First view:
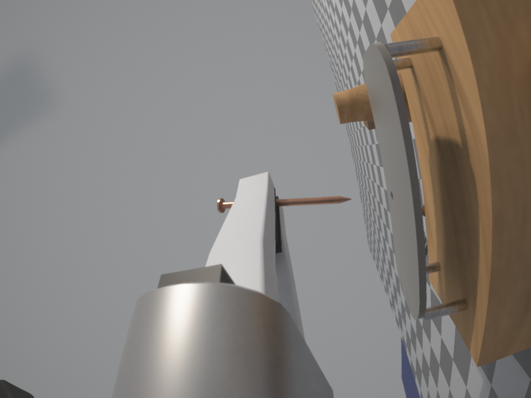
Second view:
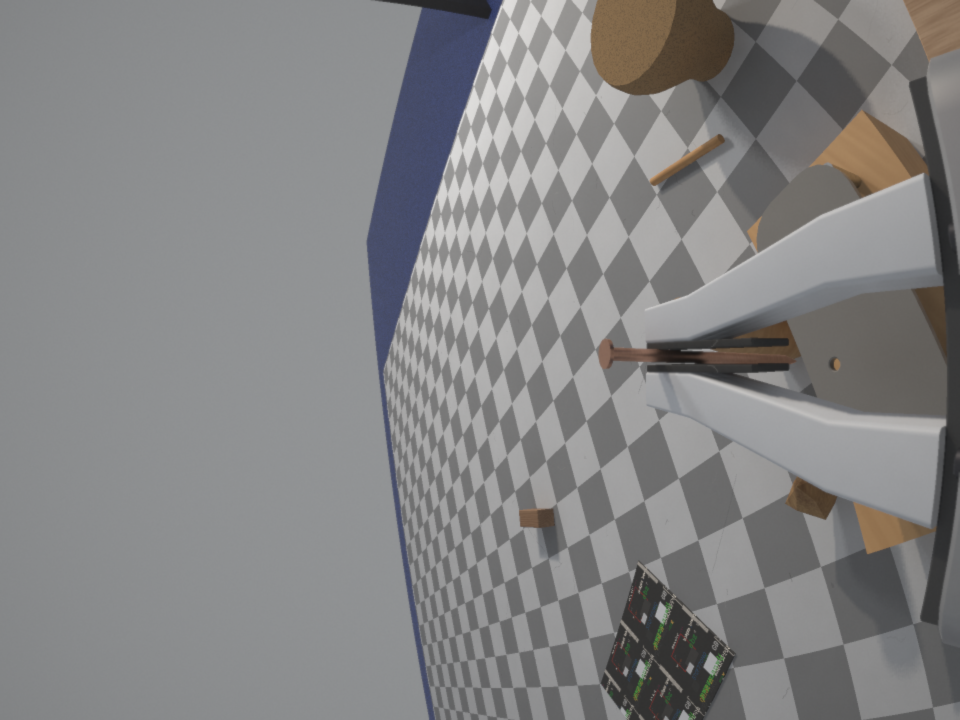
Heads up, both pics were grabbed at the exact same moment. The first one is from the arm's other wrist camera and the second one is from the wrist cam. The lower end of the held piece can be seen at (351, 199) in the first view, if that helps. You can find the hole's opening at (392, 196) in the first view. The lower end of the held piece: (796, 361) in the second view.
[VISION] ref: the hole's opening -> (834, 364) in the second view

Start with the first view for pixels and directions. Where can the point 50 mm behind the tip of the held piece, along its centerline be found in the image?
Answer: (246, 204)
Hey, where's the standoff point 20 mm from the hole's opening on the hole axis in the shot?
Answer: (348, 205)
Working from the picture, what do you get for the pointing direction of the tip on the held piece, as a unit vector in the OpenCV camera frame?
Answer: [0.94, -0.06, -0.34]
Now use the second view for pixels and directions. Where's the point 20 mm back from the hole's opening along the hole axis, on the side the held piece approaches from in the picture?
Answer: (799, 365)
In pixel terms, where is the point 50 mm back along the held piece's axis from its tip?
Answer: (654, 355)
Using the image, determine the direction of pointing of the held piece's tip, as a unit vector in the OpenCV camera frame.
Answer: [0.98, 0.04, 0.17]
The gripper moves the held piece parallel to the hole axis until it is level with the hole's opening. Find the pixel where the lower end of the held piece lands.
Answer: (828, 360)
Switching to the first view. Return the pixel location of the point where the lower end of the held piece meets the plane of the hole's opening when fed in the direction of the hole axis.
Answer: (390, 191)
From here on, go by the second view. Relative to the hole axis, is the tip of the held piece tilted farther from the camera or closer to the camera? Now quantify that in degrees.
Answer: closer, 10 degrees
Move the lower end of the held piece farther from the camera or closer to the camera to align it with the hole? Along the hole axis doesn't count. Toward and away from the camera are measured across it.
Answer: closer
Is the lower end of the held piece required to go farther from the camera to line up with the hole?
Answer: no
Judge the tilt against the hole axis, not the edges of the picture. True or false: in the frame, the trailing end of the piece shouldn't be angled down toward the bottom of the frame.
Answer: False
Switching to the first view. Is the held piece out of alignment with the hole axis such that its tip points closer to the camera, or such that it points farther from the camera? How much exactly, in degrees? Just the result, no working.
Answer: closer, 6 degrees
